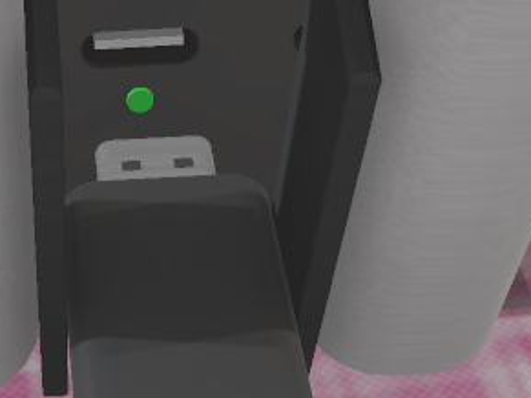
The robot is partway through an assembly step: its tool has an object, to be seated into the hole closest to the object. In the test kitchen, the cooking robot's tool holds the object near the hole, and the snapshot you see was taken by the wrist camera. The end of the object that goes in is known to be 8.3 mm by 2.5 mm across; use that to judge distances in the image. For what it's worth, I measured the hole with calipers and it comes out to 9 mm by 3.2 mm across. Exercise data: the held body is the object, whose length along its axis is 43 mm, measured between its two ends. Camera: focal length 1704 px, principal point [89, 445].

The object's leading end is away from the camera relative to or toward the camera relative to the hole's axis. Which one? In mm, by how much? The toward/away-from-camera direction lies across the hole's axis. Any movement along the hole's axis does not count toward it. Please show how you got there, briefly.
Tip at [152, 150], hole at [140, 48]
Gap along the axis ≈ 8.7 mm
Pushed straight in, it lands at [140, 81]
Its miss has a component of 32.0 px away from the camera
Scale that way ≈ 11.42 px/mm
Offset = 32.0 / 11.42 = 2.8 mm
Answer: Away, 2.8 mm

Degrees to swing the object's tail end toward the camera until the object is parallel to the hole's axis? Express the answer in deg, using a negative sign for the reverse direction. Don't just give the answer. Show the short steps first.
Tip at [152, 150]
20 mm back along its center line: [182, 340]
If it were straight, that would be at [186, 338]
The difference has a component of 1.5 px away from the camera
At about 11.57 px/mm, that's 1.5 / 11.57 = 0.1 mm
Its tail end leans asin(0.1 / 20) = 0° that way
Answer: 0

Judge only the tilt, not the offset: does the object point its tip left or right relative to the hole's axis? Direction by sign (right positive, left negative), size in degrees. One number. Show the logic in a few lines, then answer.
Tip at [152, 150]
20 mm back along its center line: [182, 340]
If it were straight, that would be at [186, 338]
The difference has a component of 4.4 px left
At about 15.81 px/mm, that's 4.4 / 15.81 = 0.3 mm
Its tail end leans asin(0.3 / 20) = 1° that way, so its tip points right
Answer: 1

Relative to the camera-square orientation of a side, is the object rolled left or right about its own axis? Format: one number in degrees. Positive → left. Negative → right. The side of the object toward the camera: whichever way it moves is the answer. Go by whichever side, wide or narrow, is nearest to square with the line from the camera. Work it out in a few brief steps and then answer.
Across its tip, its midline runs from [95, 153] to [209, 147]
Square to the camera, that would run from [96, 159] to [209, 140]
So it's rolled about 8° right
Answer: -8

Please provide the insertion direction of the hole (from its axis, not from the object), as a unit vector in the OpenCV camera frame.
[-0.08, -0.71, 0.69]

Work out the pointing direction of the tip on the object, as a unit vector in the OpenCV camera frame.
[-0.07, -0.72, 0.69]

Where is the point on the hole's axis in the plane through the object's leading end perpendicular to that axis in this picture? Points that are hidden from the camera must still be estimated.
[152, 117]

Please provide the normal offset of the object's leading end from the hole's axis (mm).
2.8 mm
